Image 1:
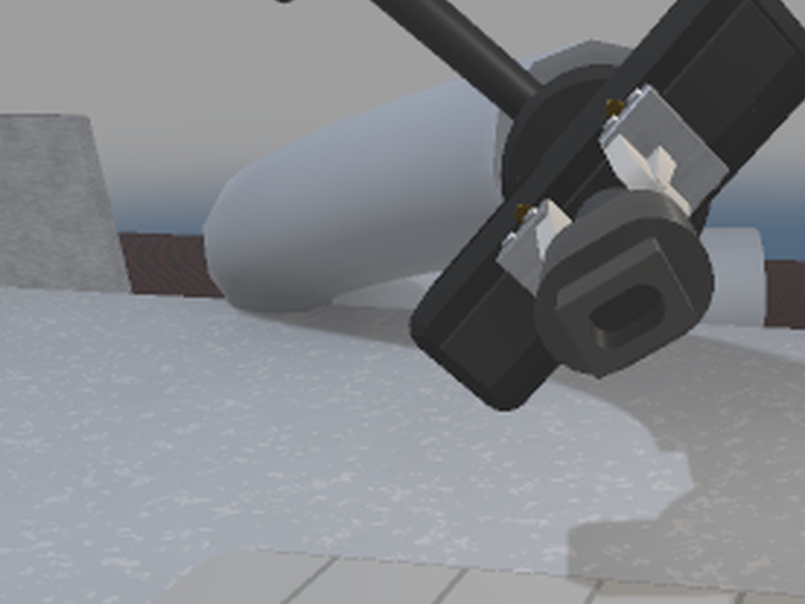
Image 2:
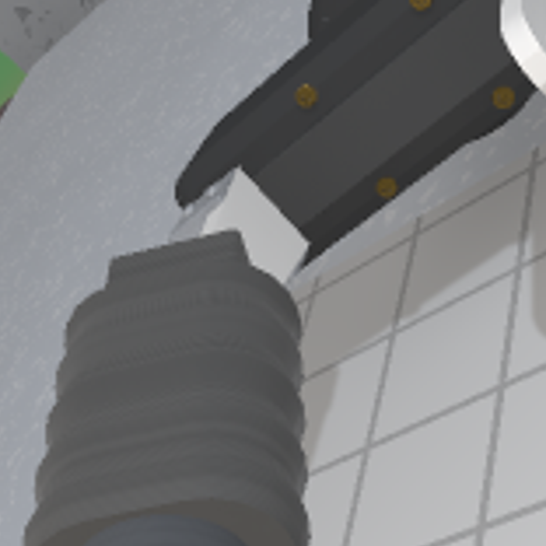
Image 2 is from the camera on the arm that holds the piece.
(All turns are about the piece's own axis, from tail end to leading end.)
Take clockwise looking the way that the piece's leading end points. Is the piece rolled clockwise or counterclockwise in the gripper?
Counterclockwise
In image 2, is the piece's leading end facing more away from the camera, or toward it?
Away
